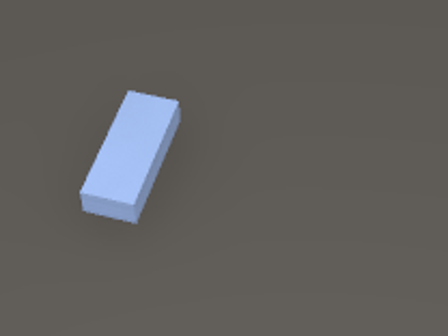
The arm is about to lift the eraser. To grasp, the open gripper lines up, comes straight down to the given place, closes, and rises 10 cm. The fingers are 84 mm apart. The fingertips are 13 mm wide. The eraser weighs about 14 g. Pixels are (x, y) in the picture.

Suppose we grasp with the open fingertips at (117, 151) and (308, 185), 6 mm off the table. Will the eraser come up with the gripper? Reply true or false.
false
